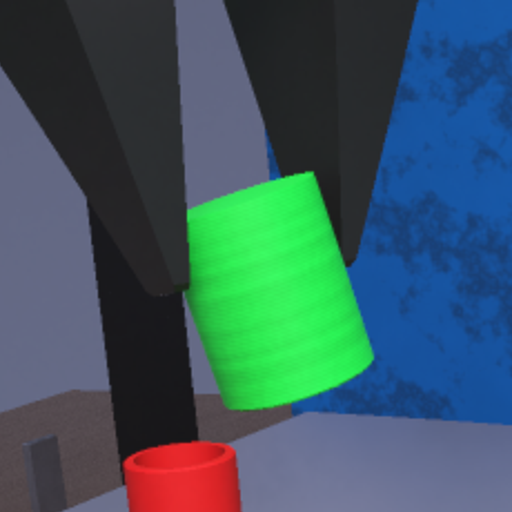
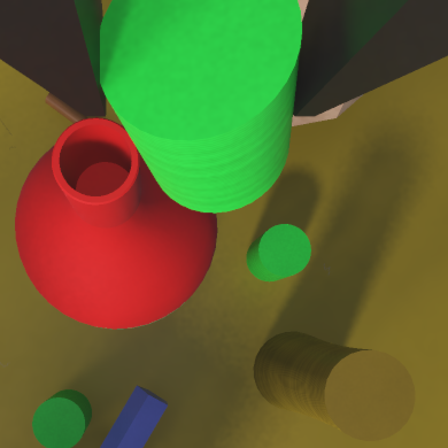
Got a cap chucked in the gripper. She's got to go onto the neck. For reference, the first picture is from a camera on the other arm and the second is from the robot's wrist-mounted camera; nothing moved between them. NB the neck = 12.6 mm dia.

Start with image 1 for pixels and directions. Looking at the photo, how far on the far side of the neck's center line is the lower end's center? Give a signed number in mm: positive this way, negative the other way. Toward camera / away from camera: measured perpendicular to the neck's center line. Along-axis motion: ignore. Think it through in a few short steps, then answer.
Image 1: lower end at (299, 381), neck at (179, 455)
Image 2: lower end at (217, 145), neck at (95, 160)
Let g be the gap along the axis, d the offset away from image 1's camera, and s the offset to the right in image 1
s ≈ 14.3 mm
In image 1 it looks 7.1 mm out along the axis: 0.97 g + 0.23 d - 0.01 s = 7.1
In image 2 it looks 15.8 mm across the axis (right is positive): 0.73 d + 0.69 s = 15.8
Solving: g = 5.5 mm, d = 8.1 mm
Final answer: 8.1
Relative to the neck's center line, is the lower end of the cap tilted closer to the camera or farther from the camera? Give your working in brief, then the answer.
If it were straight, the cap would be seen about 80° from end-on
It's seen about 76° from end-on
Its rear end leans 80 - 76 = 4° closer to the camera, so its lower end points farther from the camera
Final answer: farther
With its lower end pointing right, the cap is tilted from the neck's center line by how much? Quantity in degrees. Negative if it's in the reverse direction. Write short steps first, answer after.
Lower end at (299, 381)
20 mm back along its center line: (242, 218)
If it were straight, that would be at (283, 209)
The difference has a component of 41.2 px left
At about 8.93 px/mm, that's 41.2 / 8.93 = 4.6 mm
Its rear end leans asin(4.6 / 20) = 13° that way, so its lower end points right
Final answer: 13
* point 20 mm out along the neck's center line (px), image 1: (158, 275)
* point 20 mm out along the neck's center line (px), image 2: (75, 97)
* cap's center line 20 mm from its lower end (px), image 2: (197, 56)
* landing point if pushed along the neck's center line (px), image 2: (212, 159)
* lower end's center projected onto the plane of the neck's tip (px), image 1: (303, 427)
